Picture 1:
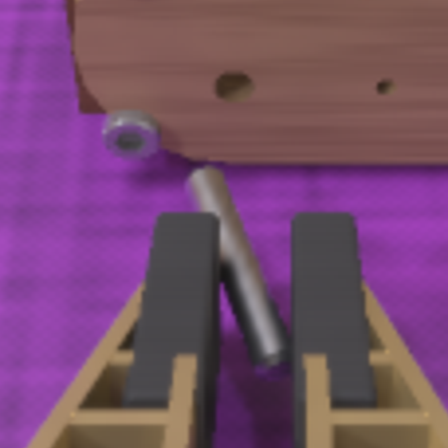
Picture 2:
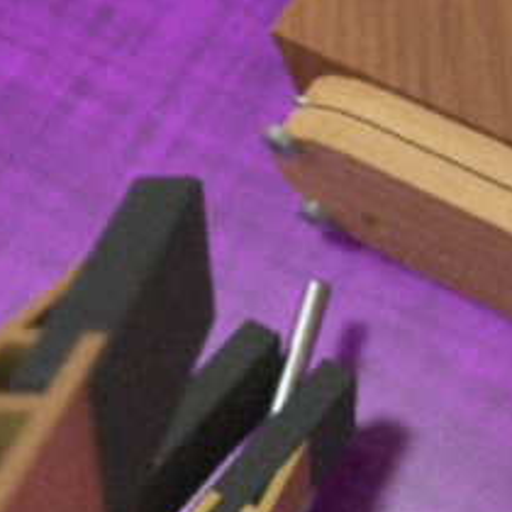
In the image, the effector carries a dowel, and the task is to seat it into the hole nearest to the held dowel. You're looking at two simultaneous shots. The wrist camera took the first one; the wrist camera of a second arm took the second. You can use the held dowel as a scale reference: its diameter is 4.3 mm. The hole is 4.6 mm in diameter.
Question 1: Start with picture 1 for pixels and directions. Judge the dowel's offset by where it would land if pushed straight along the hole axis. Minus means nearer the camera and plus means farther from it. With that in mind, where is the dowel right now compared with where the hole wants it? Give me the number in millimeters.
+3 mm
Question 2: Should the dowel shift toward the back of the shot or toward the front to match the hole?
Toward the front
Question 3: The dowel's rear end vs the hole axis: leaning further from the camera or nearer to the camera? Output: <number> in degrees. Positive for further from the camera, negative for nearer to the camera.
-2
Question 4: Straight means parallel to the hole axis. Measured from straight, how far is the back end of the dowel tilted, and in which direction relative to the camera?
2°, toward the camera
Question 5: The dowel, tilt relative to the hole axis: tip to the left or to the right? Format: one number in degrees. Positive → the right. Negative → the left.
-18
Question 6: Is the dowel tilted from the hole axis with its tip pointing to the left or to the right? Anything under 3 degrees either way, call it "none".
Left
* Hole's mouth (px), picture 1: (234, 87)
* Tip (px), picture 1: (202, 177)
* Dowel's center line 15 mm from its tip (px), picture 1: (243, 281)
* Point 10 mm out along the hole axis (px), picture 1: (232, 151)
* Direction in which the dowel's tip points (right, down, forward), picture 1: [-0.31, -0.64, 0.71]
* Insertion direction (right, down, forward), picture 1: [0.00, -0.68, 0.73]
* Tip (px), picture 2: (319, 283)
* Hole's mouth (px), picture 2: (373, 223)
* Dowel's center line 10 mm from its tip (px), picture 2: (300, 345)
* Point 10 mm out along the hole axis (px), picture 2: (338, 278)
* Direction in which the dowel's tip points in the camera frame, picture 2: [0.18, -0.83, 0.52]
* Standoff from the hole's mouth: 11 mm
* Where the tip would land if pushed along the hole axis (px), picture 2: (359, 222)
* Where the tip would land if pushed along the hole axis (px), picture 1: (206, 104)
